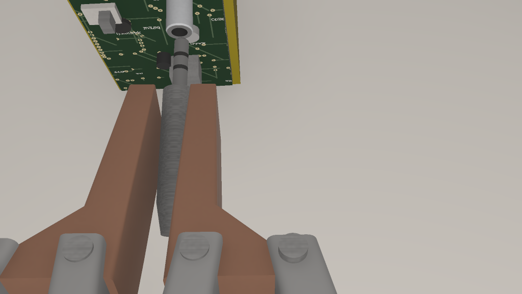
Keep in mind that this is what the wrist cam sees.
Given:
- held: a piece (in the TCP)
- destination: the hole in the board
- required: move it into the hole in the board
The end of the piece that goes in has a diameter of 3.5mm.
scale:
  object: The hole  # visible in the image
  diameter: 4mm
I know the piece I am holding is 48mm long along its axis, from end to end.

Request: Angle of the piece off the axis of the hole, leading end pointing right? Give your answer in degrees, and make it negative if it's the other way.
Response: 2
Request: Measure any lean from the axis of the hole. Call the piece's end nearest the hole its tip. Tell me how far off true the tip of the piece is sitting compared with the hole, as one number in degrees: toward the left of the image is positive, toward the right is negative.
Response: -2°
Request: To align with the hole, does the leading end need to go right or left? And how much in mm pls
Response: 0.6 mm left
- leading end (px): (181, 40)
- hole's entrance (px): (179, 32)
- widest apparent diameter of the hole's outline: 16 px
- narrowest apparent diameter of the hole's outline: 9 px
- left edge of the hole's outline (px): (171, 31)
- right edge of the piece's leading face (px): (186, 40)
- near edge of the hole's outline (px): (179, 27)
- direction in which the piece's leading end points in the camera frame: [-0.01, -0.94, 0.34]
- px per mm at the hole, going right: 4.1
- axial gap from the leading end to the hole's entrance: 2.3 mm
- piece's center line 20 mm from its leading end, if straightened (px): (182, 114)
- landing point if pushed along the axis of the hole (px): (181, 31)
